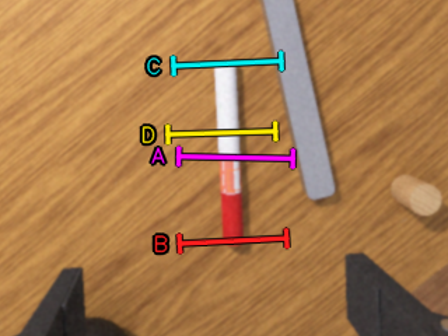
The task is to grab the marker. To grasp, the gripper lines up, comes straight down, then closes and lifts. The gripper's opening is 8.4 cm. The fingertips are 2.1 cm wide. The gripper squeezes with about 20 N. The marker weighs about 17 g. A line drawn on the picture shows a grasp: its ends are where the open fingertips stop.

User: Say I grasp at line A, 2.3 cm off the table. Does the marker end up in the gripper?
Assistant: No.
